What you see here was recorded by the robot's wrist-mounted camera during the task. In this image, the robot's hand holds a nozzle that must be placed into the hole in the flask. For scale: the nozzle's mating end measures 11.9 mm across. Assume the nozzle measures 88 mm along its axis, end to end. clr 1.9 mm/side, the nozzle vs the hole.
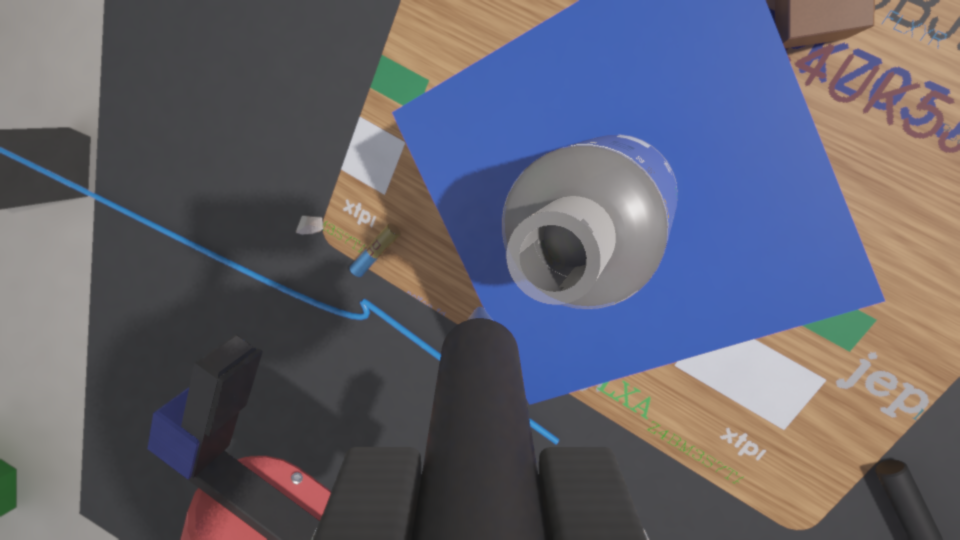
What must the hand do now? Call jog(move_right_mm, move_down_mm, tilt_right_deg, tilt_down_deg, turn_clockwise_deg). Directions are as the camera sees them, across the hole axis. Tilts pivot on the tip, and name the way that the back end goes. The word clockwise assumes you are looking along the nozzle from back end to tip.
jog(14.9, -12.1, -20, 0, 0)
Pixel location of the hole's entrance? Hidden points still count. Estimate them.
(552, 258)
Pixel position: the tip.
(479, 311)
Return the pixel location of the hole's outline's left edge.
(519, 255)
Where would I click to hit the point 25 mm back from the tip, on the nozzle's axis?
(479, 356)
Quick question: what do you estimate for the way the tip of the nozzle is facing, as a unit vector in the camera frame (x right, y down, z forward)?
[0.00, -0.27, 0.96]
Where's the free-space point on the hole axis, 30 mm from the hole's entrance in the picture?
(513, 297)
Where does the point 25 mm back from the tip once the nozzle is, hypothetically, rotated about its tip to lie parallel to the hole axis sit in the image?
(435, 353)
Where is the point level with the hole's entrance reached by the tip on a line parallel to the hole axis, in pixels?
(490, 301)
